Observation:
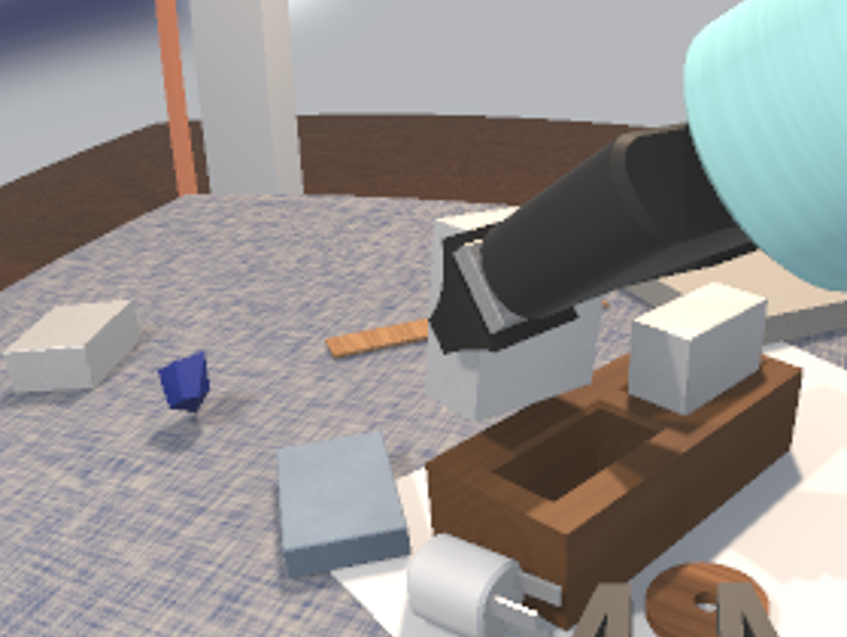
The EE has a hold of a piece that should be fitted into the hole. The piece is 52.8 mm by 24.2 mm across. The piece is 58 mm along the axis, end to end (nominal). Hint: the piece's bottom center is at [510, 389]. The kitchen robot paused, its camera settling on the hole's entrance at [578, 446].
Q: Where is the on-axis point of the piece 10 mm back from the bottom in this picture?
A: [513, 361]

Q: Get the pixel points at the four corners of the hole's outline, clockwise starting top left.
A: [490, 467], [600, 403], [660, 427], [553, 497]

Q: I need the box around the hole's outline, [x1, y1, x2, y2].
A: [490, 403, 660, 497]

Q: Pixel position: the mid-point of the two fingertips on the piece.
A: [518, 305]

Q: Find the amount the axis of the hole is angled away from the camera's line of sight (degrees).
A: 59

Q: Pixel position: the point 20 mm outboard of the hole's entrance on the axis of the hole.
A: [579, 390]

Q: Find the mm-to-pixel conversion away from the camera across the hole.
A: 1.6

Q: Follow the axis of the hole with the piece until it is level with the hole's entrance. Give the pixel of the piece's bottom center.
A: [511, 418]

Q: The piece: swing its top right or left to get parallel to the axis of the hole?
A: left

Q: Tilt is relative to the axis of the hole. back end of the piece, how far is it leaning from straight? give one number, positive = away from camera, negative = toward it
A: +3°

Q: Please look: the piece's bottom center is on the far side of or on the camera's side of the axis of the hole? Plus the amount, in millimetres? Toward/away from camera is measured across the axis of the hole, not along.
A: 18 mm to the far side

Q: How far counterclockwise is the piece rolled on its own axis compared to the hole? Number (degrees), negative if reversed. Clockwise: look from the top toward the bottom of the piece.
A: -4

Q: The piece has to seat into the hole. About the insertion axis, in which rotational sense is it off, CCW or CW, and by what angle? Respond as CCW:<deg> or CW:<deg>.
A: CW:4
